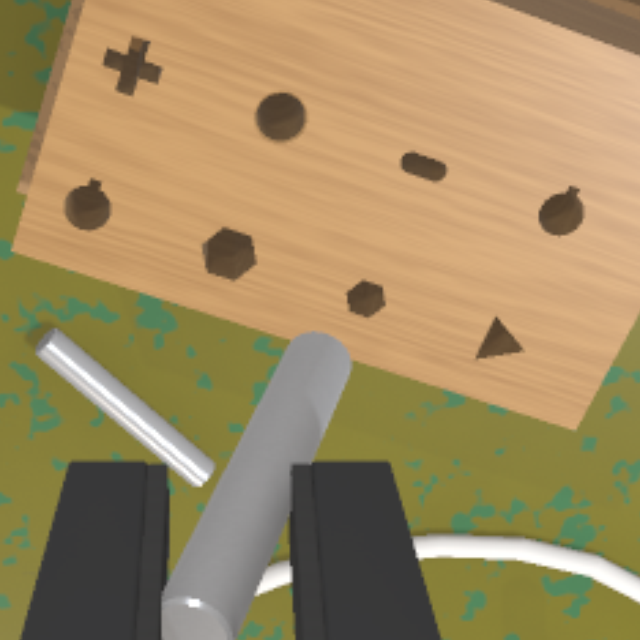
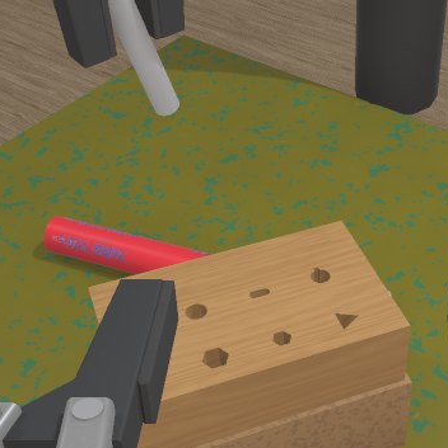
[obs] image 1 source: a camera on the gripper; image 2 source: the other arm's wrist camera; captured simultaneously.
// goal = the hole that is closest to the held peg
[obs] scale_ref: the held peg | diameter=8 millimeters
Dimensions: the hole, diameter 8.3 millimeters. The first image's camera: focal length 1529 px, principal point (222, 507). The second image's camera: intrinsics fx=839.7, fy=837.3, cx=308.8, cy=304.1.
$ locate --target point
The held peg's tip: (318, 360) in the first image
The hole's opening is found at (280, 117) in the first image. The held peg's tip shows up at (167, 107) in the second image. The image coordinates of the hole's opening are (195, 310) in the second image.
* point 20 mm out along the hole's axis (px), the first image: (284, 158)
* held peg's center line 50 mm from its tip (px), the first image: (198, 617)
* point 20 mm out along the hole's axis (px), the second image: (190, 273)
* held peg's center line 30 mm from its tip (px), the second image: (132, 31)
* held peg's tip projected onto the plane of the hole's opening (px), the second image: (198, 308)
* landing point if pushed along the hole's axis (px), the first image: (290, 115)
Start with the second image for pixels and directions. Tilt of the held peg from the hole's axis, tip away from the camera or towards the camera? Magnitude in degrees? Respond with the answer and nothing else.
away, 9.9°
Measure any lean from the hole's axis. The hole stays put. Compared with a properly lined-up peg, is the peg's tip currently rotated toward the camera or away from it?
The tip is rotated 9.9° away from the camera.
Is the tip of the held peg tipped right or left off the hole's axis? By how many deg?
right, 12.6°
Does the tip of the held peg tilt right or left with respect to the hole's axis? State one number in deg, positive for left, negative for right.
-12.6
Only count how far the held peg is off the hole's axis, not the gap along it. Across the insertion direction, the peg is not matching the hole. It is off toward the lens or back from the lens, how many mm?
Back from the lens, 1 mm.
